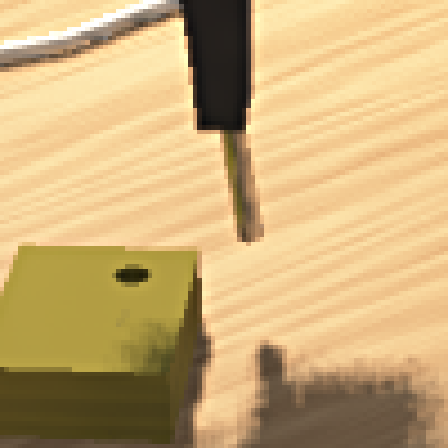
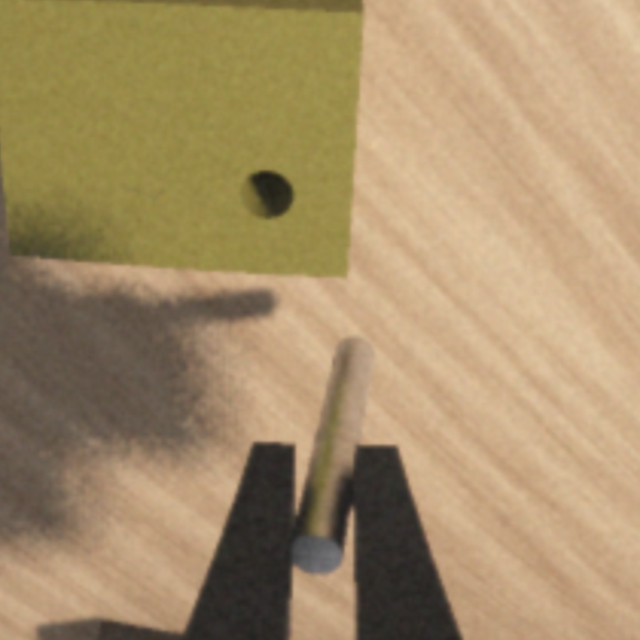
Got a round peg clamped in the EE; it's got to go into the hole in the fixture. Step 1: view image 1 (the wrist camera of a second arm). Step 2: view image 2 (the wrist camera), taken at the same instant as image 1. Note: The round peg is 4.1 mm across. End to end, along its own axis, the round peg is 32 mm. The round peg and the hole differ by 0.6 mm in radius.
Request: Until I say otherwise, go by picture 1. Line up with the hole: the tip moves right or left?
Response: left
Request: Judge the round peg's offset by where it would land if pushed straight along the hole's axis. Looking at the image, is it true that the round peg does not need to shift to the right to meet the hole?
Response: Yes
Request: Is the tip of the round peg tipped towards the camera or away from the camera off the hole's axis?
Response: away
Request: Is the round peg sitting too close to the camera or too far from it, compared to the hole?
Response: Too far
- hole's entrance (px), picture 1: (132, 275)
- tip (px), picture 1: (251, 235)
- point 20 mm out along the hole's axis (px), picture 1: (124, 155)
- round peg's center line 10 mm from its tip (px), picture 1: (241, 180)
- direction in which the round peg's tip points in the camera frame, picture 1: [0.21, 0.74, 0.64]
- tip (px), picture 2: (354, 353)
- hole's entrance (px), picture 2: (266, 194)
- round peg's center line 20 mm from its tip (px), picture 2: (332, 466)
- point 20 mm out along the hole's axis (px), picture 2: (249, 307)
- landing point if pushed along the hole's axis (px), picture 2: (354, 341)
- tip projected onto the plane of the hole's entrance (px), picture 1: (251, 247)
